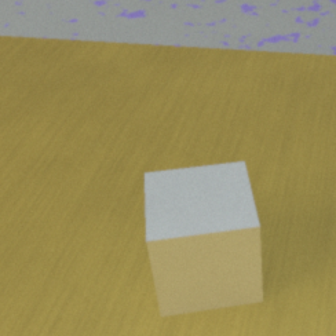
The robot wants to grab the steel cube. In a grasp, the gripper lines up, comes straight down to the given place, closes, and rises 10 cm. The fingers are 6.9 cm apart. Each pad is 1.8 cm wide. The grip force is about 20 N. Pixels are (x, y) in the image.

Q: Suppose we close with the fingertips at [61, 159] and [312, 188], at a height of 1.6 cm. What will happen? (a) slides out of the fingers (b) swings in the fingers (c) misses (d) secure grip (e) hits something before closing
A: a
